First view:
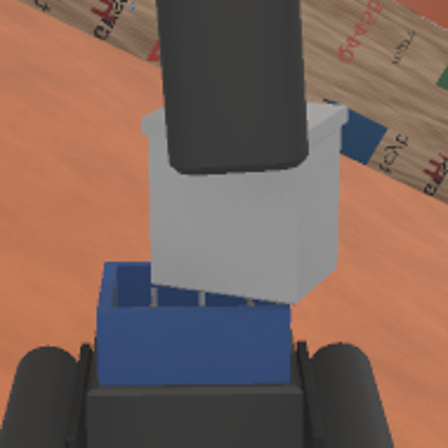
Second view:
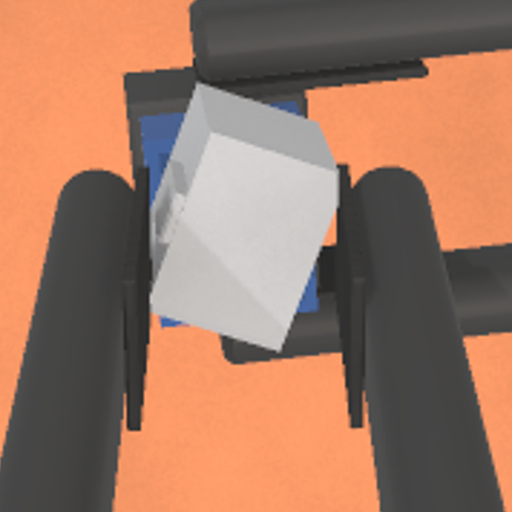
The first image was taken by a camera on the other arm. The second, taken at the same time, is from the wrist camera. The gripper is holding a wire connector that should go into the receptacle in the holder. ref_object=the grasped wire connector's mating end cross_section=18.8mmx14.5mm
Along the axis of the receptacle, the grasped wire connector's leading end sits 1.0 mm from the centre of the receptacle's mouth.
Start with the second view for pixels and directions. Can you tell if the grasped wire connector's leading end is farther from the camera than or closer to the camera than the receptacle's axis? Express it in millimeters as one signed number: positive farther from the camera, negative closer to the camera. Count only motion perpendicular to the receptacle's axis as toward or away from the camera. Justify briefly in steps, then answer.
The second view: leading end at [229, 177], receptacle at [231, 227]
The first view: leading end at [245, 277], receptacle at [193, 284]
Let g be the gap along the axis, d the offset away from the second view's camera, and s the offset to the right in the second view
s ≈ 1.1 mm
In the second view it looks -5.6 mm out along the axis: 0.36 g + 0.93 d - 0.01 s = -5.6
In the first view it looks 0.9 mm out along the axis: 0.94 g - 0.05 d - 0.33 s = 0.9
Solving: g = 1.0 mm, d = -6.4 mm
So: -6.4
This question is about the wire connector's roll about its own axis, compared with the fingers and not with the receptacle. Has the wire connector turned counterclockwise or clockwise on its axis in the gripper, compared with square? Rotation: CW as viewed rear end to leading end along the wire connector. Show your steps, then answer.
Across its leading end, its midline runs from [169, 158] to [288, 196]
Square in the fingers, that would run from [165, 179] to [292, 174]
So it's rolled about 21° clockwise
So: clockwise
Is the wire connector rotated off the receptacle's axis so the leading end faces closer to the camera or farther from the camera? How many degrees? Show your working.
If it were straight, the wire connector would be seen about 20° from end-on
It's seen about 20° from end-on
Its rear end leans 20 - 20 = 0°
So: 0 degrees
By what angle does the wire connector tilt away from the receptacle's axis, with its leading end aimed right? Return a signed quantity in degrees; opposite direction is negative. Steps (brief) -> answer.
Leading end at [229, 177]
20 mm back along its center line: [245, 240]
If it were straight, that would be at [245, 240]
The difference has a component of 0.0 px right
At about 9.69 px/mm, that's 0.0 / 9.69 = 0.0 mm
Its rear end leans asin(0.0 / 20) = 0° that way
So: 0
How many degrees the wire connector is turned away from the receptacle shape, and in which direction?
25° clockwise
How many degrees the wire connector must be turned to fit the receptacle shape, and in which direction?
25° counterclockwise
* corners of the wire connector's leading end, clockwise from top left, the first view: [151, 285], [200, 250], [337, 268], [296, 306]
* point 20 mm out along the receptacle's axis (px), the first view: [191, 126]
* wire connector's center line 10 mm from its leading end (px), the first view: [245, 199]
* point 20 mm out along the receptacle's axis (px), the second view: [248, 295]
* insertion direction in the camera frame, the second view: [-0.09, -0.28, 0.96]
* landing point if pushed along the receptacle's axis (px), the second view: [228, 174]
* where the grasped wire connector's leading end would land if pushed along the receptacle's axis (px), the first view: [245, 284]
